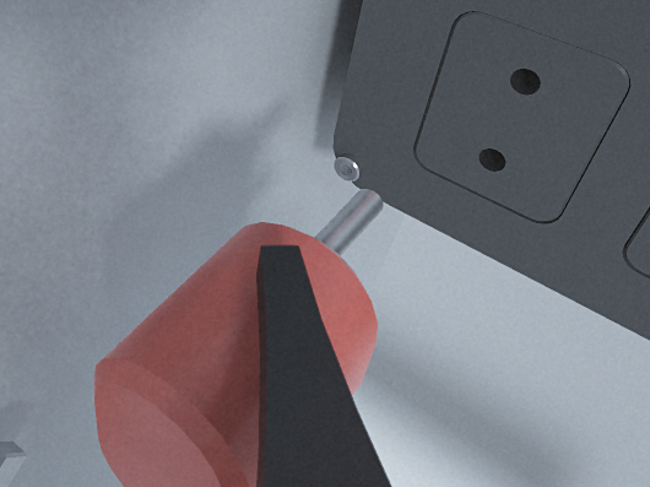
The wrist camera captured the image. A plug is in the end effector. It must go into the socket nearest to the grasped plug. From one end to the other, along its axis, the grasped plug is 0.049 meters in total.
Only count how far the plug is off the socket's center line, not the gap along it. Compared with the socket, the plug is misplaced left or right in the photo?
Left
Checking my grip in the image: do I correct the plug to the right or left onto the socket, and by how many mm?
Right, 5.7 mm
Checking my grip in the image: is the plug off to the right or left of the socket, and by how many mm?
Left, 5.7 mm
